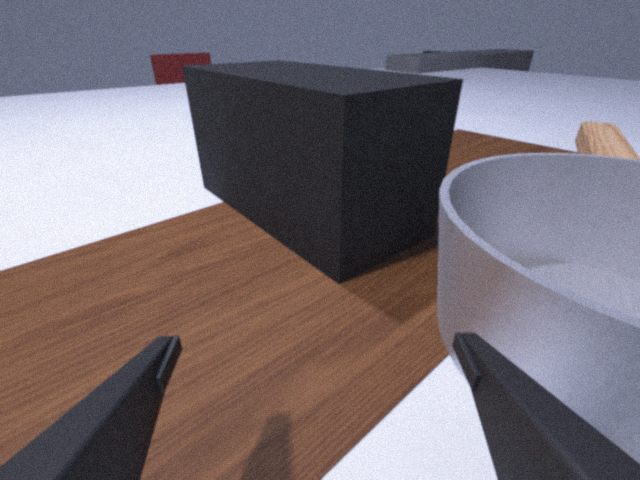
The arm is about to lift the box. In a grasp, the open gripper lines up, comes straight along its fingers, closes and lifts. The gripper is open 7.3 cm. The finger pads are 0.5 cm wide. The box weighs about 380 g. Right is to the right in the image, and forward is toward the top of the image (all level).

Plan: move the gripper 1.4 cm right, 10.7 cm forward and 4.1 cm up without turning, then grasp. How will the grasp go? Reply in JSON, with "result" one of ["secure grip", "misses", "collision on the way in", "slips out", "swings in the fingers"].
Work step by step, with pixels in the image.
Open fingertips: [270, 106] and [426, 105]
Their height above the table: 8.9 cm
Way in: clear.
The fingers overlap it by 2.0 cm from their tips.
They meet a corner or a slope.
That's too steep for friction to hold.
Answer: {"result": "slips out"}

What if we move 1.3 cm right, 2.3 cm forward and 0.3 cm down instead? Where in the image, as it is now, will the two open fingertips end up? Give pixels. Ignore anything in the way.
[247, 296] and [470, 294]

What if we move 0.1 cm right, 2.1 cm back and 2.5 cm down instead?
[177, 476] and [465, 472]

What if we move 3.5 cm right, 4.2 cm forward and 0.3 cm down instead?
[315, 261] and [509, 259]

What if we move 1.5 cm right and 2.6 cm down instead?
[247, 402] and [486, 399]

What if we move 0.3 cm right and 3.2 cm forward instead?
[219, 271] and [430, 269]

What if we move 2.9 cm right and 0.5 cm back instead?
[287, 356] and [571, 352]

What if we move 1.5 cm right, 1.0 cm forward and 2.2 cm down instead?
[251, 366] and [475, 364]
